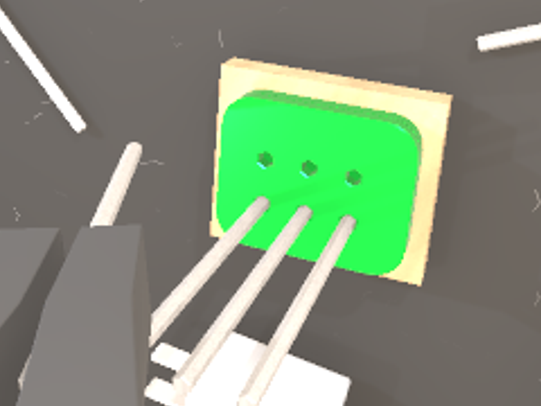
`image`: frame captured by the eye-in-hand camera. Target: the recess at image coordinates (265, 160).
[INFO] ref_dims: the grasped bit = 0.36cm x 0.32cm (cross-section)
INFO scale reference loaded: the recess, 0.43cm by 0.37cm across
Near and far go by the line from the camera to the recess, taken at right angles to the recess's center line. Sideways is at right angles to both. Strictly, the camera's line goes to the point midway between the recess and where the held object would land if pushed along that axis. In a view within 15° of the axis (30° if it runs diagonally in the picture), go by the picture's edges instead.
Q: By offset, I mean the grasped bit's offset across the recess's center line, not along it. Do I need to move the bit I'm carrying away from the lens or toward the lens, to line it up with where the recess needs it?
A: I need to move it toward the lens.
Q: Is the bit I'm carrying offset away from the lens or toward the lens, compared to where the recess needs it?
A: It's offset away from the lens.
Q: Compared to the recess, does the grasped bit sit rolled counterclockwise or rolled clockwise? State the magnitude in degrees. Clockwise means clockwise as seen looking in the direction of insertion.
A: Unclear from this view: probably between 10° clockwise and 30° counterclockwise. A closer look or another angle would help.
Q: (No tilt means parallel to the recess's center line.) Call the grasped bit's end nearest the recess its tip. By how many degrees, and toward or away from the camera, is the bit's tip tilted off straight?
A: 11 degrees, away from the camera.
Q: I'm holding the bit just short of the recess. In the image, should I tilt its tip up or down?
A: Down
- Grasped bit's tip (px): [134, 148]
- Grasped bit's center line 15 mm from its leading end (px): [120, 180]
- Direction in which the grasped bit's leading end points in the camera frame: [-0.06, -0.34, 0.94]
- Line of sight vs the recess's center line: 29°
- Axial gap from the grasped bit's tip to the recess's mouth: 21.0 mm
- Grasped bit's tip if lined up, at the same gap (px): [231, 193]
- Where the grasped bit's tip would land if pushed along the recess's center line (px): [178, 121]
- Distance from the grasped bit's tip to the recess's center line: 24.6 mm
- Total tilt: 20°
